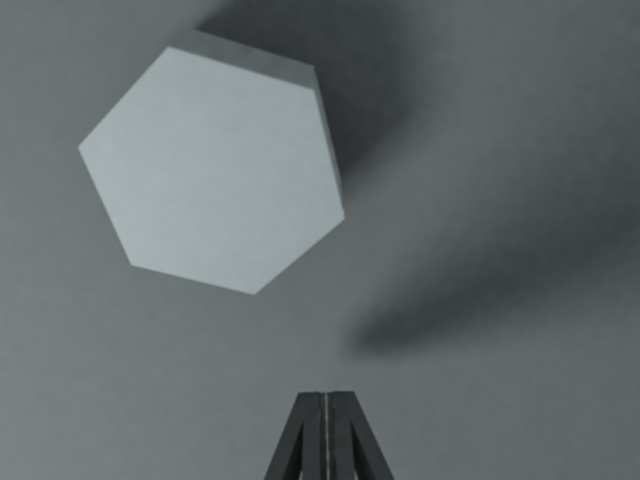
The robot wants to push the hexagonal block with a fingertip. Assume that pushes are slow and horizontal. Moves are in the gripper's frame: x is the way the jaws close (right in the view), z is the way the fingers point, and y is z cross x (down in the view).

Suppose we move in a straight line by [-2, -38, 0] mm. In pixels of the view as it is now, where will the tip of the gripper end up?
[310, 205]

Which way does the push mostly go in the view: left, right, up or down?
up

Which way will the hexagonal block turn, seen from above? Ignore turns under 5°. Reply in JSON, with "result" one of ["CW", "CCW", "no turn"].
{"result": "CCW"}
